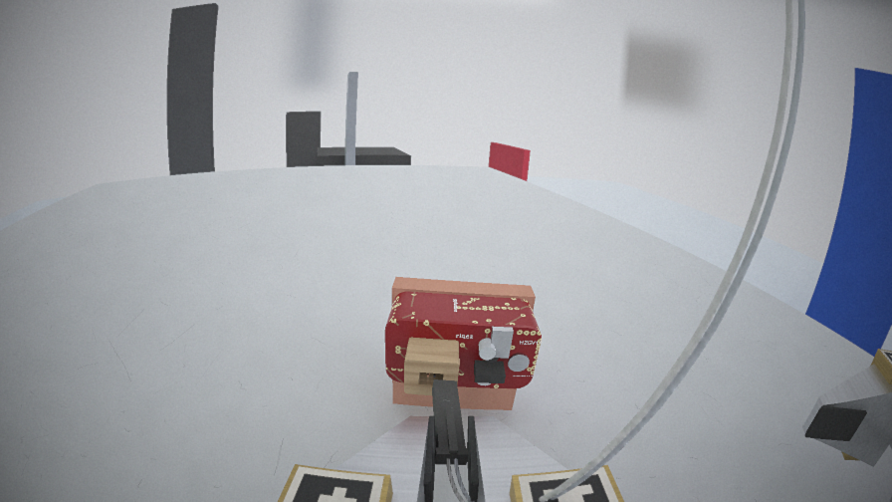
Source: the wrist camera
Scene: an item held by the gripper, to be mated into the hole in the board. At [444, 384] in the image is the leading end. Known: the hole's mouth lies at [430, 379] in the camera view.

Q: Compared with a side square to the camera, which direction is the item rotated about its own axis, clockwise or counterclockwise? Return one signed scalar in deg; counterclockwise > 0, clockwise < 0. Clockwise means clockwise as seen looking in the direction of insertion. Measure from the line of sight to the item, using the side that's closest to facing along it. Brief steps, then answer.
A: Across its leading end, its midline runs from [432, 383] to [455, 385]
Square to the camera, that would run from [432, 385] to [455, 383]
So it's rolled about 13° clockwise
=> -13

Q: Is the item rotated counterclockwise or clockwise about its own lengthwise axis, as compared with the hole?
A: clockwise

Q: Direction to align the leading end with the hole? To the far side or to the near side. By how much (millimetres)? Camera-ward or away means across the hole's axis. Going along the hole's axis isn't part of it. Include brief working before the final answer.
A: Leading end at [444, 384], hole at [430, 379]
Gap along the axis ≈ 0.6 mm
Pushed straight in, it lands at [444, 383]
Its miss has a component of 3.3 px to the far side
Scale that way ≈ 2.43 px/mm
Offset = 3.3 / 2.43 = 1.4 mm
=> near side, 1.4 mm

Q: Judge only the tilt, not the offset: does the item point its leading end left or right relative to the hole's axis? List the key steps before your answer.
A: Leading end at [444, 384]
20 mm back along its center line: [449, 435]
If it were straight, that would be at [442, 432]
The difference has a component of 7.4 px right
At about 3.75 px/mm, that's 7.4 / 3.75 = 2.0 mm
Its back end leans asin(2.0 / 20) = 6° that way, so its leading end points left
=> left

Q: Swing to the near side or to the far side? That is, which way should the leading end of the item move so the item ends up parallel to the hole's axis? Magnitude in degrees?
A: far side, 4 degrees

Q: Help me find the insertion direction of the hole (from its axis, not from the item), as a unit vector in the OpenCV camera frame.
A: [0.02, -0.35, 0.94]

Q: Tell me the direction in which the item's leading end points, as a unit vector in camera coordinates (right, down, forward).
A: [-0.07, -0.42, 0.90]
